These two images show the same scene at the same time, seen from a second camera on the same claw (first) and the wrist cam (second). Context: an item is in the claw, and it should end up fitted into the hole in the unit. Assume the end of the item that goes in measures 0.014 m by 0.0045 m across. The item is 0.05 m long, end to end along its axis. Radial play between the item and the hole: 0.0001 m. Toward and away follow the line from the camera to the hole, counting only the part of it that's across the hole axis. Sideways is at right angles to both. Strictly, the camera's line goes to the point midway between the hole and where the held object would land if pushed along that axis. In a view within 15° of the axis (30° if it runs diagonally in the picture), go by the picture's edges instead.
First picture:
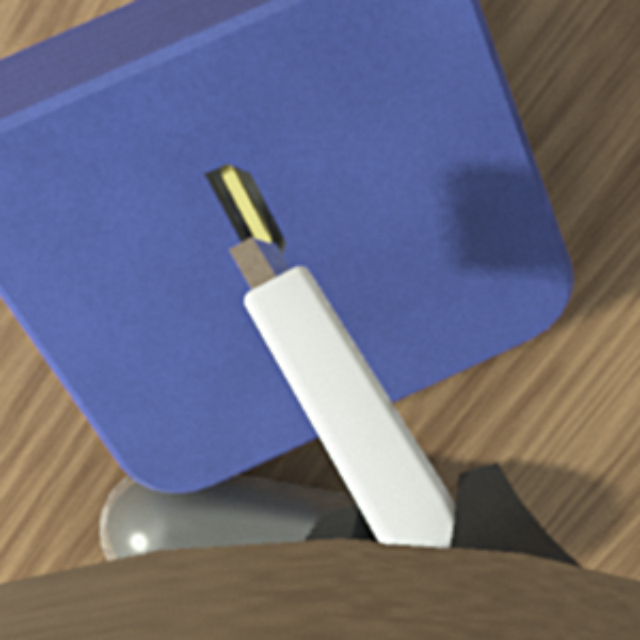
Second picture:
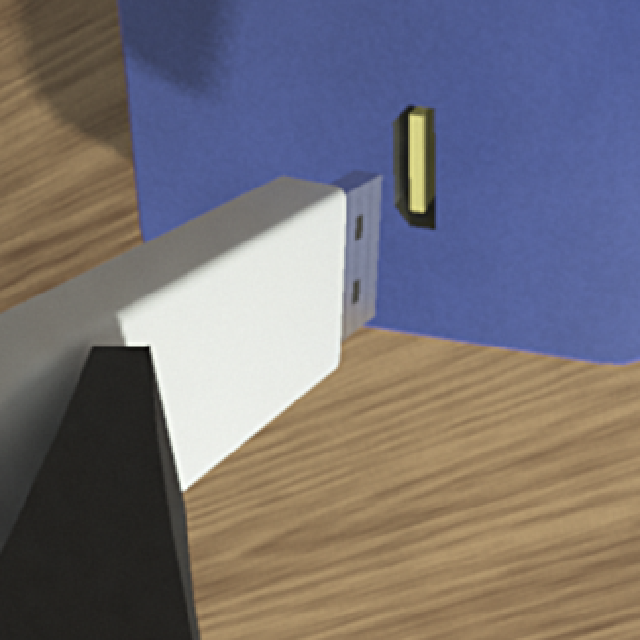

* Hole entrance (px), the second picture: (414, 167)
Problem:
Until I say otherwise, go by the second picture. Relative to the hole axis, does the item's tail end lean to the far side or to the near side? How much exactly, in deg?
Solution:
Near side, 4.5°
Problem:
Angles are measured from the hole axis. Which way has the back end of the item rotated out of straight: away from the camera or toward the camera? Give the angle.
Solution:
Toward the camera, 4.5°
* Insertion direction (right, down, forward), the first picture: [-0.32, -0.59, 0.74]
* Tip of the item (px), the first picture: (273, 284)
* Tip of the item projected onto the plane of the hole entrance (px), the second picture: (414, 167)
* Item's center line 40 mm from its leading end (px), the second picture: (71, 425)
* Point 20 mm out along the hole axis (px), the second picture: (342, 260)
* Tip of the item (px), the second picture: (357, 240)
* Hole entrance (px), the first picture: (250, 216)
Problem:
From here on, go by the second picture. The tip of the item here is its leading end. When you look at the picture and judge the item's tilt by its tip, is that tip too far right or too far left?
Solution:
The tip is too far right.
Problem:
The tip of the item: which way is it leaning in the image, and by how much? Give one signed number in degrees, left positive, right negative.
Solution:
-10.9°
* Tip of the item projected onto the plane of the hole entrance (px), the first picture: (250, 216)
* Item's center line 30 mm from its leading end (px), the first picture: (379, 463)
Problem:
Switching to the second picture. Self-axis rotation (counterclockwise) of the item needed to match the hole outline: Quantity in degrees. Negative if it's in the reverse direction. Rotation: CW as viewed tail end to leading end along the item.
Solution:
0.0
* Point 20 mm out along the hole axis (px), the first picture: (279, 302)
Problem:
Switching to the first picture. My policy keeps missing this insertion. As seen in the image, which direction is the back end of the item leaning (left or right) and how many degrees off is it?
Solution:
Right, 7.9 degrees
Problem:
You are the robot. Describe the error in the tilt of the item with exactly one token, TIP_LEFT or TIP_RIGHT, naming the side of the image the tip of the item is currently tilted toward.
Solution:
TIP_LEFT
